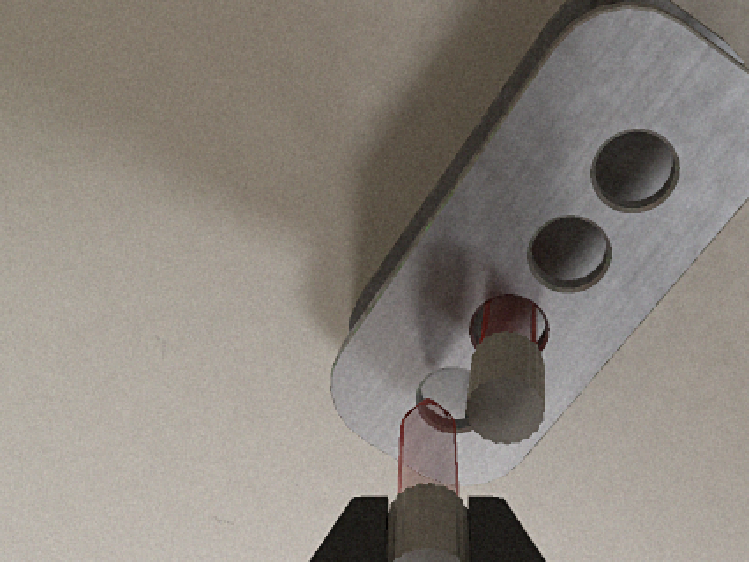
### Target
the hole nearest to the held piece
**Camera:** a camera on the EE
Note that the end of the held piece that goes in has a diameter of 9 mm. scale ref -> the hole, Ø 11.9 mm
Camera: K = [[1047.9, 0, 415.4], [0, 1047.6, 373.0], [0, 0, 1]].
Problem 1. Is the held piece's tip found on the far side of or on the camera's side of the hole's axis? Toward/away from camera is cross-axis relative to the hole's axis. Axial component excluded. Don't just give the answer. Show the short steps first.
Tip at (428, 404), hole at (453, 401)
Gap along the axis ≈ 4.6 mm
Pushed straight in, it lands at (430, 390)
Its miss has a component of 6.4 px towards the camera
Scale that way ≈ 5.06 px/mm
Offset = 6.4 / 5.06 = 1.3 mm
=> camera's side
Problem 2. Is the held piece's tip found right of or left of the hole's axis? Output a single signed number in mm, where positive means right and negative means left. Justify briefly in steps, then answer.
Tip at (428, 404), hole at (453, 401)
Gap along the axis ≈ 4.6 mm
Pushed straight in, it lands at (430, 390)
Its miss has a component of 24.6 px left
Scale that way ≈ 5.84 px/mm
Offset = 24.6 / 5.84 = 4.2 mm
=> -4.2
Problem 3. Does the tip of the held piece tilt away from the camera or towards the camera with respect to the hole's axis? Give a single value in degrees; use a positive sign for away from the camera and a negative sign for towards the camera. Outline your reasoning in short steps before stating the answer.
Tip at (428, 404)
30 mm back along its center line: (428, 508)
If it were straight, that would be at (409, 509)
The difference has a component of 3.7 px towards the camera
At about 5.73 px/mm, that's 3.7 / 5.73 = 0.6 mm
Its back end leans asin(0.6 / 30) = 1° that way, so its tip points away from the camera
=> +1
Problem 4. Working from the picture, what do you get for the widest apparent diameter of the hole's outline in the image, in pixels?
69 px
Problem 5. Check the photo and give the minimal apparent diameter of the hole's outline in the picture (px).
60 px
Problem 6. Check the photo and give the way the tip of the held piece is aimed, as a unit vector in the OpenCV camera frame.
[0.01, -0.47, 0.88]
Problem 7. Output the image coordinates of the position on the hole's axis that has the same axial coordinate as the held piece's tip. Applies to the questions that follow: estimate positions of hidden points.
(451, 414)
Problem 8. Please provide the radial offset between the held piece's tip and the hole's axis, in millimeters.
4.4 mm
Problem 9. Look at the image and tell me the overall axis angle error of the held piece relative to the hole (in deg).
5°
